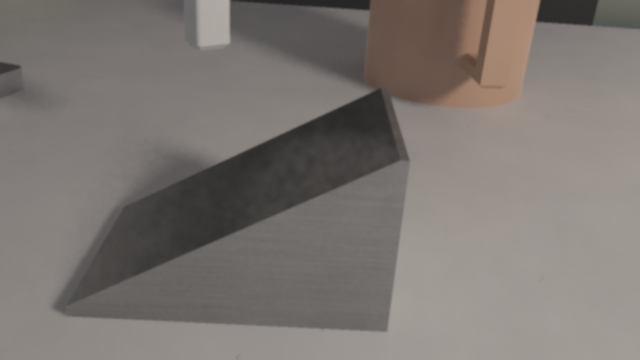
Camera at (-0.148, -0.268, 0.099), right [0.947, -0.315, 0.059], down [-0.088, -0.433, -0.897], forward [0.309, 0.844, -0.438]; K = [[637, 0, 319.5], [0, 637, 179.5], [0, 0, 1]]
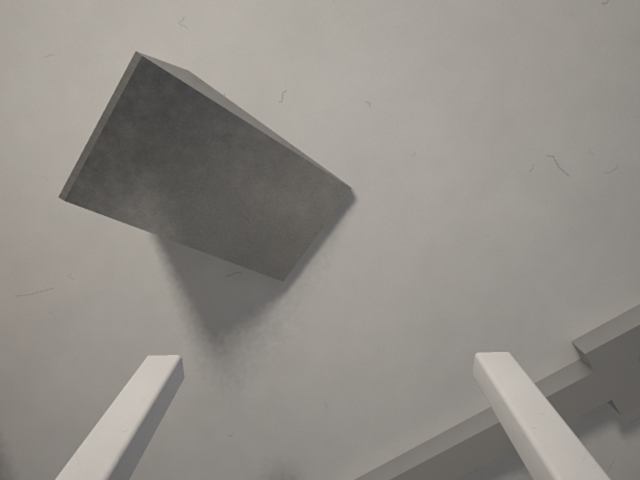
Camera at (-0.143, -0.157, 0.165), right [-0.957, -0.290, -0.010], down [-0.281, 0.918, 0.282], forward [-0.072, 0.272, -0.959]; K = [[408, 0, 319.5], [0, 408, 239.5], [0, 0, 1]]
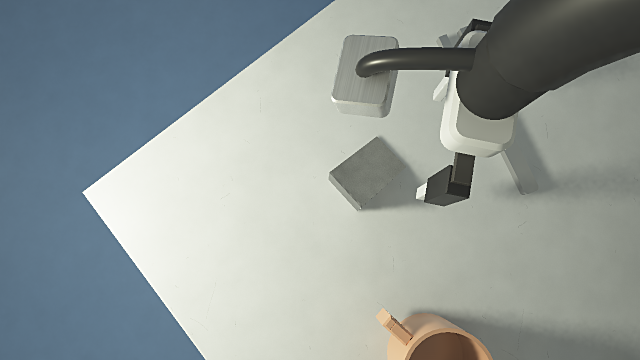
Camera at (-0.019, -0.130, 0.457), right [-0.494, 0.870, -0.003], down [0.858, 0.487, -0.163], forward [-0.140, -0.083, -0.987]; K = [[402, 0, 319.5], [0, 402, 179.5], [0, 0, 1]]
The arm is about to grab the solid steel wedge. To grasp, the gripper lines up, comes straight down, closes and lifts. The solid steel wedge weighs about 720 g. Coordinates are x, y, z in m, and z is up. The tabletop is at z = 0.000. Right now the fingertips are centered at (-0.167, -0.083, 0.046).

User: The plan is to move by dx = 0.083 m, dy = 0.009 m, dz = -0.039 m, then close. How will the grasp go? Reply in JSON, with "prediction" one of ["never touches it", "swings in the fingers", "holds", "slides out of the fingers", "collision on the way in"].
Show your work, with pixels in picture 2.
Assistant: Open fingertips: (18, 278) and (246, 275)
Their height above the table: 0.007 m
Way in: a finger hits the solid steel wedge at (256, 271).
Answer: {"prediction": "collision on the way in"}

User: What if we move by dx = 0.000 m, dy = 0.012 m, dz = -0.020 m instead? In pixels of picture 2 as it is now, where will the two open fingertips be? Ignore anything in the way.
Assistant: (195, 361) and (441, 359)

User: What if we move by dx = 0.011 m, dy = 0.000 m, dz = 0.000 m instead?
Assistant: (152, 356) and (440, 353)

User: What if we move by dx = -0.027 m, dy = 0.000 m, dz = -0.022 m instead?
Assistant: (271, 350) and (516, 348)
